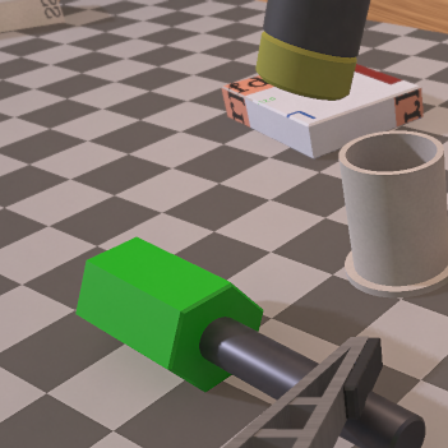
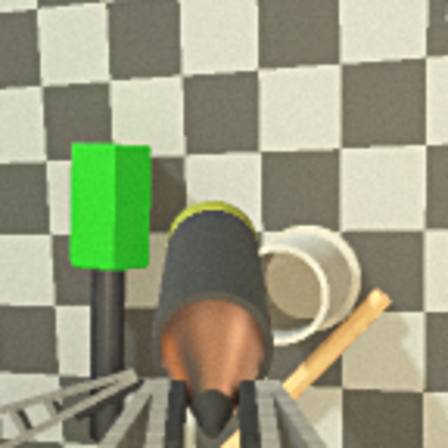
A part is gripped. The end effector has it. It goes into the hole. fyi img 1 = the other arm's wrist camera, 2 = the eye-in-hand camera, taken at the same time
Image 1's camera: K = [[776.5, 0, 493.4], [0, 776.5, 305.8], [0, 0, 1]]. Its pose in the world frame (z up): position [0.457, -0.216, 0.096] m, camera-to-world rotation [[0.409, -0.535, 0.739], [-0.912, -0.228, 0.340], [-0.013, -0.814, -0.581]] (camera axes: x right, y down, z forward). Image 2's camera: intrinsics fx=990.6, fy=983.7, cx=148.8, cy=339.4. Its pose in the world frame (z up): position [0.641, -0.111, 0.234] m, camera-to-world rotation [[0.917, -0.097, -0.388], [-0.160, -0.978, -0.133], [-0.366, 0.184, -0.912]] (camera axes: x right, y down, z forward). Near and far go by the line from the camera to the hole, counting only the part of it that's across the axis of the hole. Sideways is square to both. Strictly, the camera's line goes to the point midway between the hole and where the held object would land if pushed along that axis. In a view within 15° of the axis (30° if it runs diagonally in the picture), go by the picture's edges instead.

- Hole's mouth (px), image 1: [391, 151]
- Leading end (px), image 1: [302, 85]
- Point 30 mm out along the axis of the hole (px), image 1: [377, 1]
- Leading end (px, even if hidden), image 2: [212, 242]
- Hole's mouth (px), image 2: [278, 294]
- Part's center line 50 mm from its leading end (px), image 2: [212, 328]
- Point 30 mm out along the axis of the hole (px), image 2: [238, 317]
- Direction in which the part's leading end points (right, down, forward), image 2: [0.06, -0.36, 0.93]
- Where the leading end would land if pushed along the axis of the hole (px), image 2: [233, 236]
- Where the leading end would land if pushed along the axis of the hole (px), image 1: [313, 155]

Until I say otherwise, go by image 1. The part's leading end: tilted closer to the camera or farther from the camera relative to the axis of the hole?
Closer

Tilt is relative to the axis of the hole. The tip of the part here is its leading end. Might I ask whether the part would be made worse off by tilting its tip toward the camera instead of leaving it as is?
Yes

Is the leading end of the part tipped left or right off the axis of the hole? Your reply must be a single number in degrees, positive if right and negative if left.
-19.6

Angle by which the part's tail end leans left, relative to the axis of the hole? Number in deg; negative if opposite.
-19.6

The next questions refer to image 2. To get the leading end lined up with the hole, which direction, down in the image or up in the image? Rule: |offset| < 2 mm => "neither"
Down

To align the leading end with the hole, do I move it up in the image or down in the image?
Down
